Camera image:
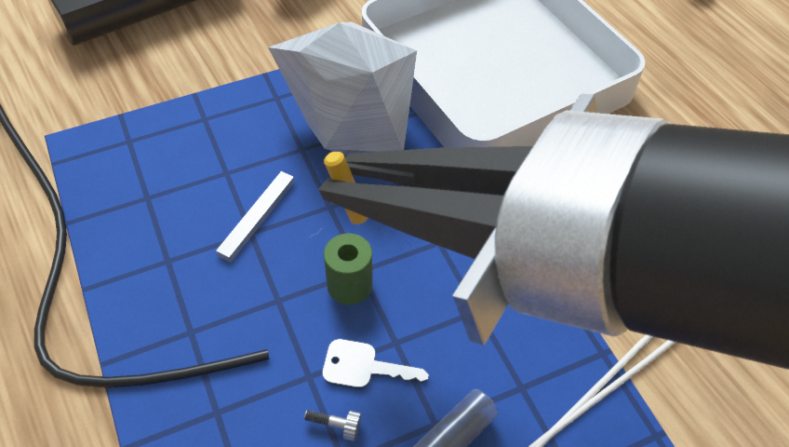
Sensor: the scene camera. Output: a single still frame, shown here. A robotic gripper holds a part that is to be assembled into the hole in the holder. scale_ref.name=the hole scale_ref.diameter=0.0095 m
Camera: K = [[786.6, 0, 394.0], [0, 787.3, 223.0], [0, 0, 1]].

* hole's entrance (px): (347, 252)
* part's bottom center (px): (360, 218)
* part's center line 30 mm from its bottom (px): (338, 168)
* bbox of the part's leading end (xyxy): [353, 213, 366, 224]
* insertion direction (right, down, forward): [-0.02, 0.58, 0.81]
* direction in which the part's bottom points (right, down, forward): [0.26, 0.66, 0.70]
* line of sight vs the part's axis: 47°
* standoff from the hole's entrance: 32 mm
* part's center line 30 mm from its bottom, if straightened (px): (358, 174)
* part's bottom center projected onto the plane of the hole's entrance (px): (361, 260)
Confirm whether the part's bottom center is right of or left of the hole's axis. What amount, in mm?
right, 6 mm
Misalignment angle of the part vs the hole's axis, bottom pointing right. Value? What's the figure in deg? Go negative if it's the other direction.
+15
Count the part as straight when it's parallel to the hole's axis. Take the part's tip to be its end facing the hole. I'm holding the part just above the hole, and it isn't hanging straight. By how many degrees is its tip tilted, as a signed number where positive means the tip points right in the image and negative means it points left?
15°
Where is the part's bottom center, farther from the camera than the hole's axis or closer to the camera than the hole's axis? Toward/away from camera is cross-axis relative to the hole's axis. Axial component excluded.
closer
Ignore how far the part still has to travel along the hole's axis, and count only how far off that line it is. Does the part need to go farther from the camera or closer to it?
Farther from the camera, by 5 mm.
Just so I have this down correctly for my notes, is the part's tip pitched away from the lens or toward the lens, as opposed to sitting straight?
Toward
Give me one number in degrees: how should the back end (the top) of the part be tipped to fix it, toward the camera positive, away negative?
+9°
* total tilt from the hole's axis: 18°
